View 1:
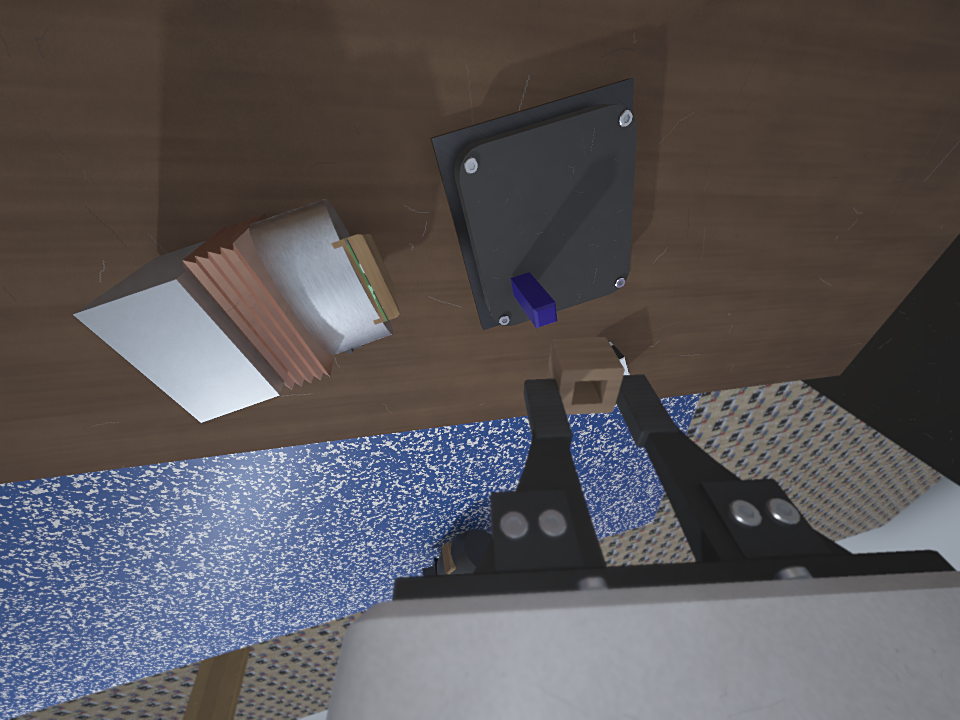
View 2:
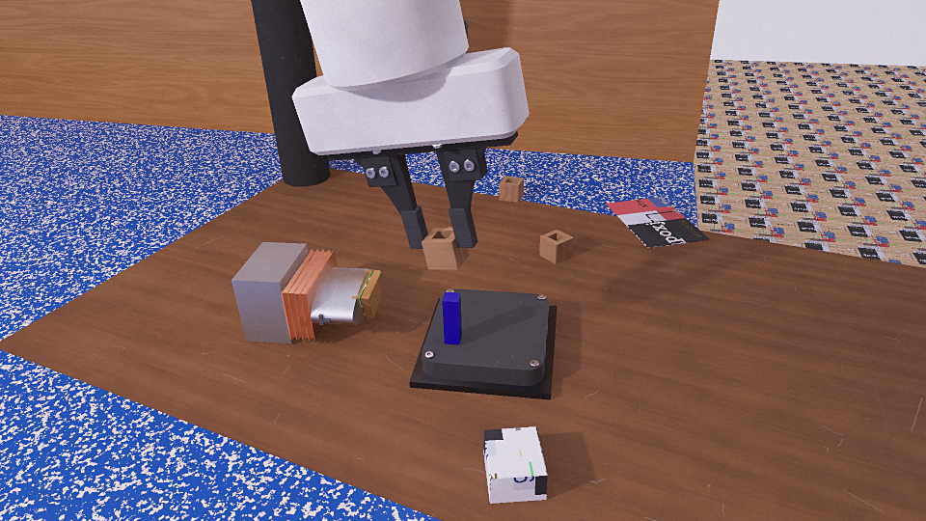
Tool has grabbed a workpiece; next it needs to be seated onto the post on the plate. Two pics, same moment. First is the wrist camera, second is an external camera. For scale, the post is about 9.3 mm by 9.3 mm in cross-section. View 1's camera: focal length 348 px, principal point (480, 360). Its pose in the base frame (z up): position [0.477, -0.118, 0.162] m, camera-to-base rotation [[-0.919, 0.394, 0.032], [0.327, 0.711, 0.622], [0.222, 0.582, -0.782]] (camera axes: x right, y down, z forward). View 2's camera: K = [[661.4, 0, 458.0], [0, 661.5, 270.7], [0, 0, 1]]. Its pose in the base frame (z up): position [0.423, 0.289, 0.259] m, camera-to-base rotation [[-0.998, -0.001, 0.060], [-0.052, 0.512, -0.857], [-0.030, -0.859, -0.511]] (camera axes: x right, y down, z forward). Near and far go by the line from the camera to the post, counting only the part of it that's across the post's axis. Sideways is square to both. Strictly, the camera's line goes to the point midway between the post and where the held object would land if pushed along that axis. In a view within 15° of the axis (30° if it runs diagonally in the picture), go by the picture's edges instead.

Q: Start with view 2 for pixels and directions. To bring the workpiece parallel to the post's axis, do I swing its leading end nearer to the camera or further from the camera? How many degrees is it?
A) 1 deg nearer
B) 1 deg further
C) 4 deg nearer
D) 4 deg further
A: D
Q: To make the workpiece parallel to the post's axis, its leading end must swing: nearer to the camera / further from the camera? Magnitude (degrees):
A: further, 4 deg
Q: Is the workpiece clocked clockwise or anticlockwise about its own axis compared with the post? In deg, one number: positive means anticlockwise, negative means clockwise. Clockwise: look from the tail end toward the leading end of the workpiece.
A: -11
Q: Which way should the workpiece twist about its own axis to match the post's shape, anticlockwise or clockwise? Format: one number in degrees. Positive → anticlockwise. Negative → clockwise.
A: 11
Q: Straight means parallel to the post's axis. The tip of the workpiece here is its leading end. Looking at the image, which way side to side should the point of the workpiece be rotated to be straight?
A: Left
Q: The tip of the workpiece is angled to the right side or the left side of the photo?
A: It is angled to the right side.
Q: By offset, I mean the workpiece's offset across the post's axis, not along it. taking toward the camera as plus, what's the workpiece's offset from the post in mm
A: +3.7 mm
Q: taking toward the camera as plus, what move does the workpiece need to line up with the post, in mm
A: -3.7 mm
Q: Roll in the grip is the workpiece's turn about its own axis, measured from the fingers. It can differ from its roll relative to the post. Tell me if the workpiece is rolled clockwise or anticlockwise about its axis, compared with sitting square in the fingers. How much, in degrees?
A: 0 deg
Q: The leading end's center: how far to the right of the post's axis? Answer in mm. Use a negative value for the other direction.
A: -0.4
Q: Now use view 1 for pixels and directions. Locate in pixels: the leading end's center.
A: (575, 359)
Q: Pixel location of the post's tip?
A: (546, 316)
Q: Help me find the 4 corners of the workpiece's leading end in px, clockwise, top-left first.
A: (551, 338), (606, 336), (597, 378), (546, 381)
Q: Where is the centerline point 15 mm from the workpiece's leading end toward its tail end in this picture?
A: (587, 388)
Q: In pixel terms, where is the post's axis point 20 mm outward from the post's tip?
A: (567, 344)
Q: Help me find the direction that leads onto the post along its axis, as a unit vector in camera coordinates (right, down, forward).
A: [-0.22, -0.58, 0.78]
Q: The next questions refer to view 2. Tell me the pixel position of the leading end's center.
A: (449, 262)
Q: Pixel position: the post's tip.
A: (451, 295)
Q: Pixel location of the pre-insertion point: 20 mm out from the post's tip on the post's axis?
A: (450, 266)
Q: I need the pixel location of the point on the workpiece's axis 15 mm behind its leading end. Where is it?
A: (443, 238)
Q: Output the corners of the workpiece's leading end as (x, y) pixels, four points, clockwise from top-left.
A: (440, 254), (470, 254), (458, 269), (428, 270)
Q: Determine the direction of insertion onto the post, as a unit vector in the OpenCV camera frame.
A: [0.03, 0.86, 0.51]
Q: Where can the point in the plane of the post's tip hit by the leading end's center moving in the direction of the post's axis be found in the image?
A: (450, 299)
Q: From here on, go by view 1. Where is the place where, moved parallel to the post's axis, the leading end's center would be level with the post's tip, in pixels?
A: (548, 324)
